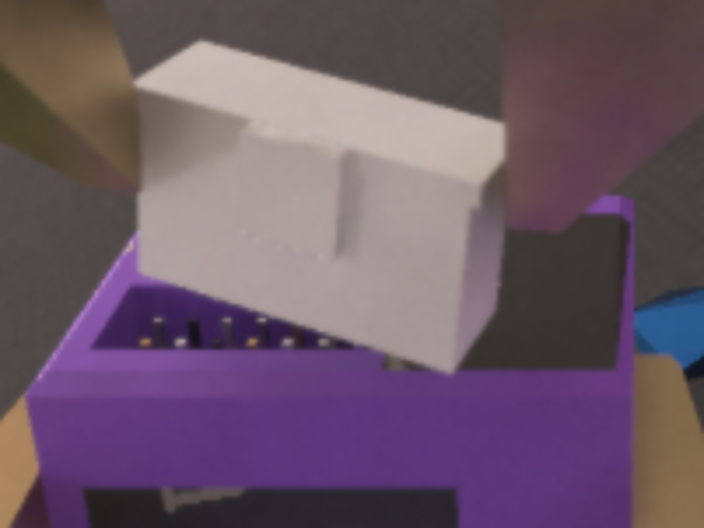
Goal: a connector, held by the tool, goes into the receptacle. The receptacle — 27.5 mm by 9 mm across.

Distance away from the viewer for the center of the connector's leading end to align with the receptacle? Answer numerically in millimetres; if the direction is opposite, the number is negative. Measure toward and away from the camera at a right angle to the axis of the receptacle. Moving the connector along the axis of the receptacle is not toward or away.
6

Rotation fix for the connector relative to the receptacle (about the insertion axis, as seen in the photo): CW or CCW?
CCW

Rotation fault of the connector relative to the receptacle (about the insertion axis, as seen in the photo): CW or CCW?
CW

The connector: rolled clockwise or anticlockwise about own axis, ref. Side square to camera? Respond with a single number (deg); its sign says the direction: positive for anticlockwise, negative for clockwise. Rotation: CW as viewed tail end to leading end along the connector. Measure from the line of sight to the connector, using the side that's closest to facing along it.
-27.5

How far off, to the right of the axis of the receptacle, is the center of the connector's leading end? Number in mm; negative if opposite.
4

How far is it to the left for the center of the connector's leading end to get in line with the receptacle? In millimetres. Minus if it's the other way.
4

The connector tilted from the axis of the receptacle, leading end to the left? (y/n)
yes

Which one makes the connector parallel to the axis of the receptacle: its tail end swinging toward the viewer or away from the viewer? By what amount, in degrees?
away, 3.0 degrees

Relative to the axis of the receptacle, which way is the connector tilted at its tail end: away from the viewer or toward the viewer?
toward

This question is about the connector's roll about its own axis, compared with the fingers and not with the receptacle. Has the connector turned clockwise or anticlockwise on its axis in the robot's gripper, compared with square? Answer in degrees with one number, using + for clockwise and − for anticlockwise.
16.7

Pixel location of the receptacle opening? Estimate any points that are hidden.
[272, 315]

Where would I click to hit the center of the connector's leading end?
[318, 294]

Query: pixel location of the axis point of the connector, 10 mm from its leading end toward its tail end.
[325, 187]

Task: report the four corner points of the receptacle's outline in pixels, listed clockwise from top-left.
[130, 284], [442, 284], [426, 349], [88, 349]

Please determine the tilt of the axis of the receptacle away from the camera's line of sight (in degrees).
55.6 degrees

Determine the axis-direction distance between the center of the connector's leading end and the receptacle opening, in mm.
5 mm

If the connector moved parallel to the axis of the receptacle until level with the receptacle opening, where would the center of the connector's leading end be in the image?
[324, 350]

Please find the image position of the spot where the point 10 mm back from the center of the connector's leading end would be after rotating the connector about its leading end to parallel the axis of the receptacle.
[307, 185]

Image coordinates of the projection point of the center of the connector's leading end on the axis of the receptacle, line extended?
[266, 262]
